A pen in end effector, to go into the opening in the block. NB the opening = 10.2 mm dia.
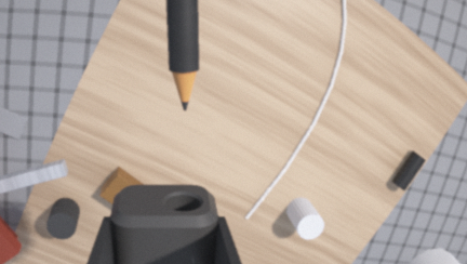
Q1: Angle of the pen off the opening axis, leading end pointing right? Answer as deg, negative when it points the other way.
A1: 2
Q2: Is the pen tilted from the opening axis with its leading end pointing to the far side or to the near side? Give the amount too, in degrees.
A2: 3 degrees to the far side
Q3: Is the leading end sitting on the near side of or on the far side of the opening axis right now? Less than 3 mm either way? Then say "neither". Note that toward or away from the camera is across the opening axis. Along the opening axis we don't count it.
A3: near side
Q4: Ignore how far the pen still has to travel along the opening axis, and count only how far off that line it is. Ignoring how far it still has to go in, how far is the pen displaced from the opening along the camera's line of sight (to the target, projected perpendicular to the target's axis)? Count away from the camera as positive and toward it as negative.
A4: -9.3 mm
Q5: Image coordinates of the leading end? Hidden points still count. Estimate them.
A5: (185, 110)
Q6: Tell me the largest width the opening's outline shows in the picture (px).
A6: 36
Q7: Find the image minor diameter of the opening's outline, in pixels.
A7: 17
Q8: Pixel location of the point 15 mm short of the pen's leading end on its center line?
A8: (183, 49)
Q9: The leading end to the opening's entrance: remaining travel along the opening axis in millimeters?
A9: 30.1 mm
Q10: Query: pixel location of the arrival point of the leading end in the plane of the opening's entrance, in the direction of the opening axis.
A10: (182, 217)
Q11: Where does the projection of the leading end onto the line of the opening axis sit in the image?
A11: (185, 99)
